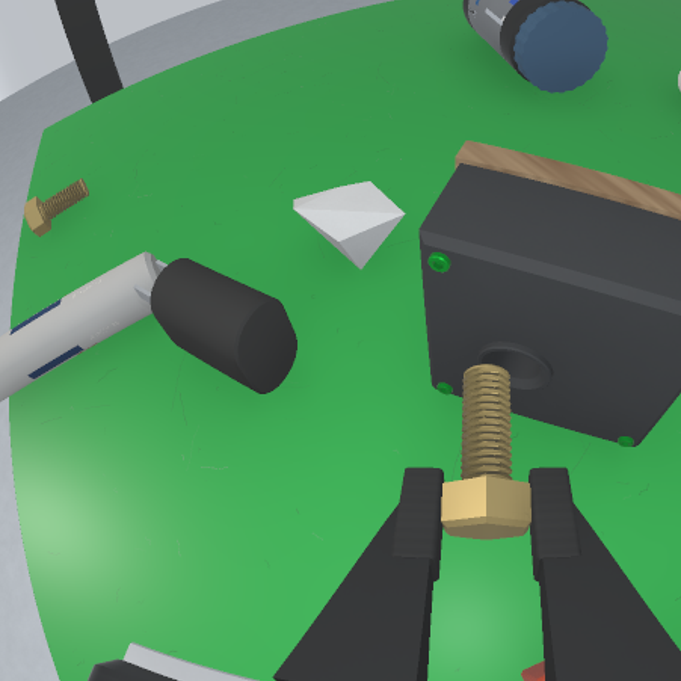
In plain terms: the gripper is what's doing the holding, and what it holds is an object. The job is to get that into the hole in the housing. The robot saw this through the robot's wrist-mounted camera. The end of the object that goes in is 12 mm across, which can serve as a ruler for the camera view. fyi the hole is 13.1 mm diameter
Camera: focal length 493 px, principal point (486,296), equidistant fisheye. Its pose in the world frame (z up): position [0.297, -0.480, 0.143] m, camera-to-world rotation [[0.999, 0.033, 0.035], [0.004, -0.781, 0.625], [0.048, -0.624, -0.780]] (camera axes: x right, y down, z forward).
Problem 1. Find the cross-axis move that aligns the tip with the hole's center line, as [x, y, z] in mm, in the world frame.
[5.8, -1.9, 0.0]
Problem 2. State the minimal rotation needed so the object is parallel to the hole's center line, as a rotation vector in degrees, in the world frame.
[0, 0, -18]
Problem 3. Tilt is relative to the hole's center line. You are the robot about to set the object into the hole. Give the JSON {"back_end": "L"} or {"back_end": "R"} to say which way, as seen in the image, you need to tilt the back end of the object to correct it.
{"back_end": "L"}
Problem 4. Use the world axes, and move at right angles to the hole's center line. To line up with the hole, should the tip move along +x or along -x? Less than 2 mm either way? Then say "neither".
+x
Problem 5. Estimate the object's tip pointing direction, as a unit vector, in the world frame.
[0.00, 1.00, -0.01]
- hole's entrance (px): (513,371)
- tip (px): (486,375)
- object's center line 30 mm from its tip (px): (486,490)
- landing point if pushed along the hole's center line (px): (490,364)
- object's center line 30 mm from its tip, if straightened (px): (445,483)
